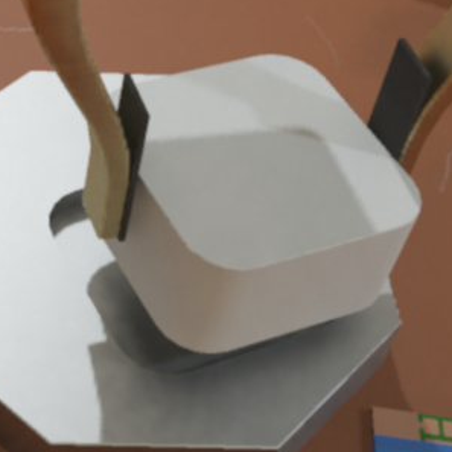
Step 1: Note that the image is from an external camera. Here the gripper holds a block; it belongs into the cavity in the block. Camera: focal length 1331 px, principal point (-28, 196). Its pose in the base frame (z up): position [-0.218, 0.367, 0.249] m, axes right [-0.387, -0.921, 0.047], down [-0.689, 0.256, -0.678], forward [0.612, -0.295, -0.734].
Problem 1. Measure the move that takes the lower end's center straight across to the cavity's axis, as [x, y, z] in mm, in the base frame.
[4.2, 5.0, 0.0]
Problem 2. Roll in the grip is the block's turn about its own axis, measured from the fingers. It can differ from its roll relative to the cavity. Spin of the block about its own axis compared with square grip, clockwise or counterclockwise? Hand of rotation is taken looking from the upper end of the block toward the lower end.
counterclockwise
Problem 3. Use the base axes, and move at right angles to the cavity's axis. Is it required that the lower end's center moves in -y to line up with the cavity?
no
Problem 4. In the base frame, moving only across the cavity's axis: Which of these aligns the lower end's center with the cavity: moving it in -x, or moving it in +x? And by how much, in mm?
+x, 4 mm
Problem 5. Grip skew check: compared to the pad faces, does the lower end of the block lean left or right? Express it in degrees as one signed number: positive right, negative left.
-3
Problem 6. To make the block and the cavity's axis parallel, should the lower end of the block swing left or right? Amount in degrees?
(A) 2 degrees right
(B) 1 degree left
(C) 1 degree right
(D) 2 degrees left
A
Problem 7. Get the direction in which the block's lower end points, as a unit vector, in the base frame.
[0.00, 0.04, -1.00]
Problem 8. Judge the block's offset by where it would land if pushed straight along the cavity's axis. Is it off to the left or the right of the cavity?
right
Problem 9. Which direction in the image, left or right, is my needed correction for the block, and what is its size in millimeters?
Left, 6 mm
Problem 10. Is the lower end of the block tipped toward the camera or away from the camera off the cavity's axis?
toward
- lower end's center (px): (228, 238)
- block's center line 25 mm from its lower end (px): (255, 160)
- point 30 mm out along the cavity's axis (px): (217, 165)
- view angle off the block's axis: 45 degrees
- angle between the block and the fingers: 3 degrees
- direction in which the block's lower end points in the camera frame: [-0.09, 0.69, 0.72]
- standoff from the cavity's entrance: 9 mm
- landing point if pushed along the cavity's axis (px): (221, 262)
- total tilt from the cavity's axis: 3 degrees
